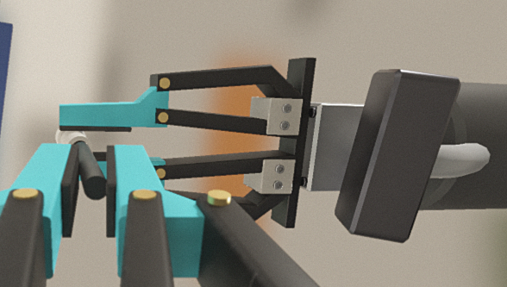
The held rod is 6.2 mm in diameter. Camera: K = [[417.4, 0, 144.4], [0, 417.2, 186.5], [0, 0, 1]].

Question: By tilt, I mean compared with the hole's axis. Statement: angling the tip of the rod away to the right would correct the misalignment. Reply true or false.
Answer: false
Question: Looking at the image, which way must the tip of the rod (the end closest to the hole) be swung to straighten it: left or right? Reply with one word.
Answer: left
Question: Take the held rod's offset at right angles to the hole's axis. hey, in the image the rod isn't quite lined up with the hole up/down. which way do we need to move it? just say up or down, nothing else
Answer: down
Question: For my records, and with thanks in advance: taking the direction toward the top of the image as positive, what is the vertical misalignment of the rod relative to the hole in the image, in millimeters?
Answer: +2.0 mm
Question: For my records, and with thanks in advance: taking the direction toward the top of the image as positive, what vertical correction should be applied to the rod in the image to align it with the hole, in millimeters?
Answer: -2.0 mm
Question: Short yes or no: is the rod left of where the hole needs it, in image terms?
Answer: Yes
